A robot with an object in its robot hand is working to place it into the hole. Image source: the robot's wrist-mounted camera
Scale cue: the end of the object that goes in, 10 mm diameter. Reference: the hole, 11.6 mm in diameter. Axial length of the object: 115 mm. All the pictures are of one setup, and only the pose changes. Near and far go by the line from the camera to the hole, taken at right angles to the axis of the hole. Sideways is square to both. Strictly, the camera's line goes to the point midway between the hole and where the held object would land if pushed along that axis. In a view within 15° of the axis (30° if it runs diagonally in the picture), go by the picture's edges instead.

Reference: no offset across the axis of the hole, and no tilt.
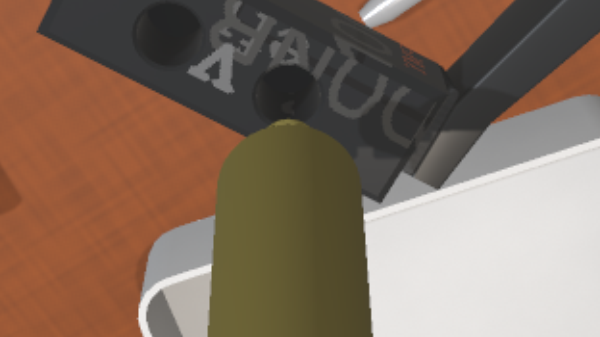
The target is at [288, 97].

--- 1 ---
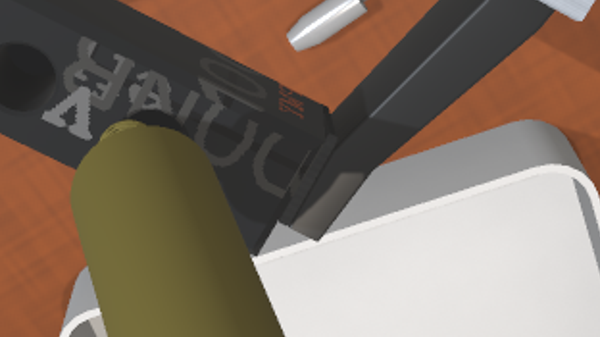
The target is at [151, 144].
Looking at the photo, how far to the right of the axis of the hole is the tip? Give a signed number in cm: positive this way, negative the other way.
-0.36

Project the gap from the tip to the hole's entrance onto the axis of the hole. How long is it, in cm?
0.68 cm

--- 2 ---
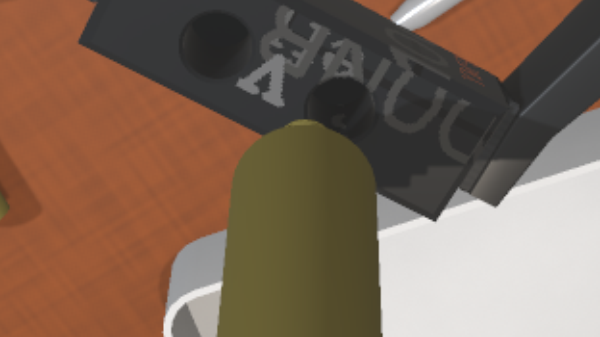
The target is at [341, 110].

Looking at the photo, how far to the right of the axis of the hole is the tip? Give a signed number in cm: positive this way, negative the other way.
-0.65

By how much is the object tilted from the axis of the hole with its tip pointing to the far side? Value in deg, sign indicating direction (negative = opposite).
0

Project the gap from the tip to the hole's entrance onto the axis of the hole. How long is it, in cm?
1.16 cm

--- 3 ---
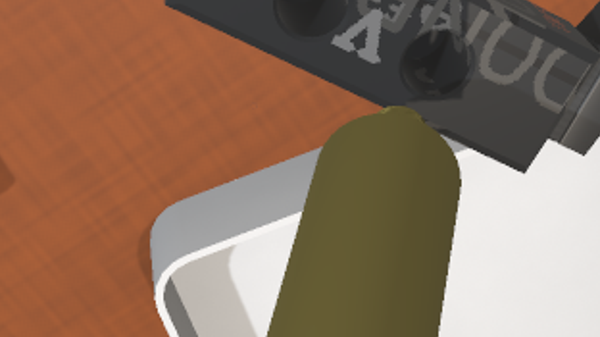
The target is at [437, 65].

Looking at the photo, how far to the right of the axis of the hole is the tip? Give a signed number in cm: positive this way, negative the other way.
-1.09

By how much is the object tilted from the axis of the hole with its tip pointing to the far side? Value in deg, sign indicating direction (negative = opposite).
9

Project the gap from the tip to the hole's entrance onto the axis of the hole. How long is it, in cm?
1.00 cm

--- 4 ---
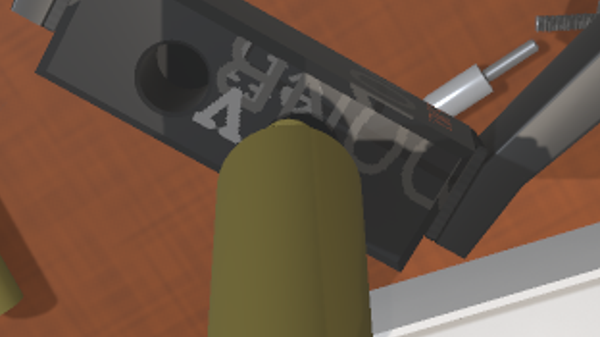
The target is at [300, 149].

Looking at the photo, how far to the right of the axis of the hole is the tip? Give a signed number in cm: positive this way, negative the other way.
-0.19

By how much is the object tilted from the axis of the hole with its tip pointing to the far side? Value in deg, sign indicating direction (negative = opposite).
-6

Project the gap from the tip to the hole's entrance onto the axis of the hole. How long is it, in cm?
0.31 cm
